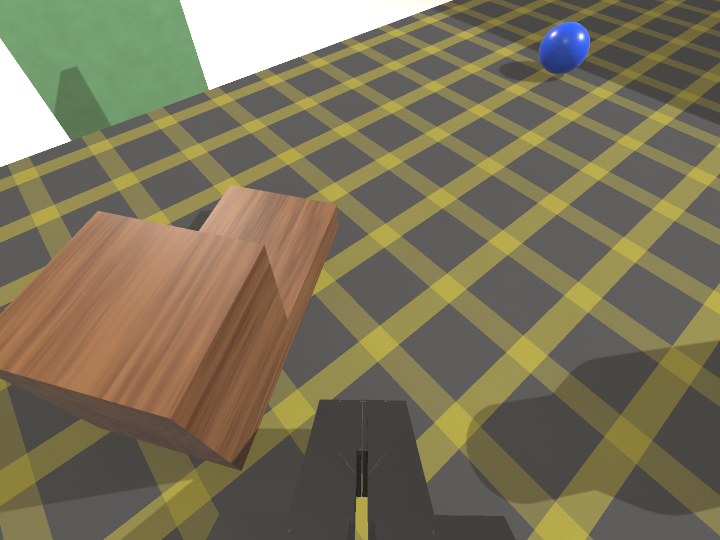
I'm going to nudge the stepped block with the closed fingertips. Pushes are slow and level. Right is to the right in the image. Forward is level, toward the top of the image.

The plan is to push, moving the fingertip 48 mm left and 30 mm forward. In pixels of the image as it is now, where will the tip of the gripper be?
(227, 332)

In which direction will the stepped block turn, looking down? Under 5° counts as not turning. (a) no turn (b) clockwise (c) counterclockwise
a

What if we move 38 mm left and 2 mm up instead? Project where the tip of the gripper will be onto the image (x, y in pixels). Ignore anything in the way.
(238, 416)
